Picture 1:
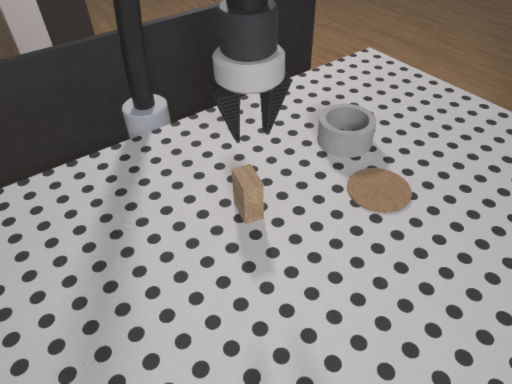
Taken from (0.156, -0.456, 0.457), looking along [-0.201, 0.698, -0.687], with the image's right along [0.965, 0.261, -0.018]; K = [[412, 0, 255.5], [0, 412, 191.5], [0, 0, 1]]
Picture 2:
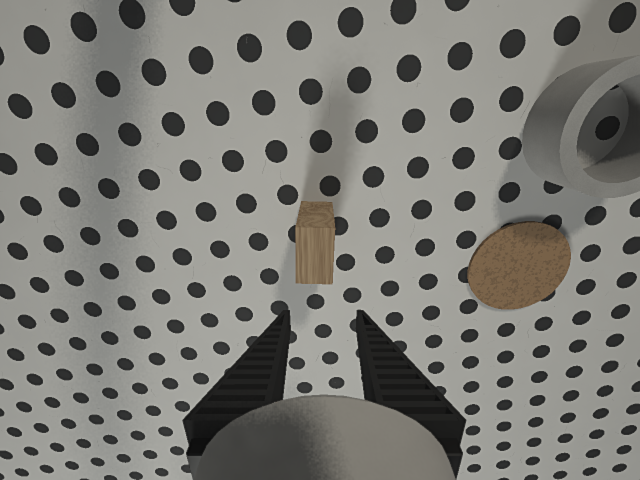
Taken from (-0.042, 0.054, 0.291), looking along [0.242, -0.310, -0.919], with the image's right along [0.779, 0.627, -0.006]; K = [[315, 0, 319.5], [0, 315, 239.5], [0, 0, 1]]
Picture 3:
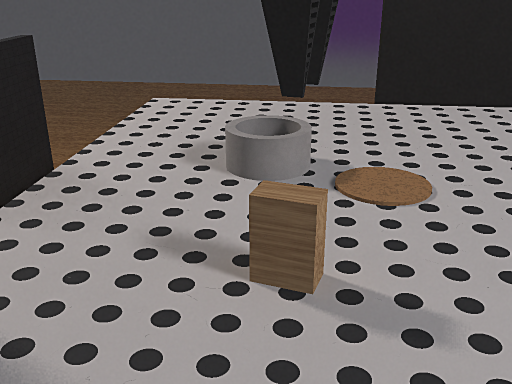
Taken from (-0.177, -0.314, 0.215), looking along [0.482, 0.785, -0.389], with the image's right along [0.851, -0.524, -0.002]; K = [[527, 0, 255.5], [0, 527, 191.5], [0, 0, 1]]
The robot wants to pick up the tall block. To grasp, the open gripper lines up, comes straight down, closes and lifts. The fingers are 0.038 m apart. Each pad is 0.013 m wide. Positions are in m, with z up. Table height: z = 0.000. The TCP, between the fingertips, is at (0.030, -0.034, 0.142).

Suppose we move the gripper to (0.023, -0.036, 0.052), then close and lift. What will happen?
It's held firmly, and lifts cleanly.

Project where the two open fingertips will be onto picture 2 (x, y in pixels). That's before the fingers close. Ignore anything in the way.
(292, 249) and (338, 249)
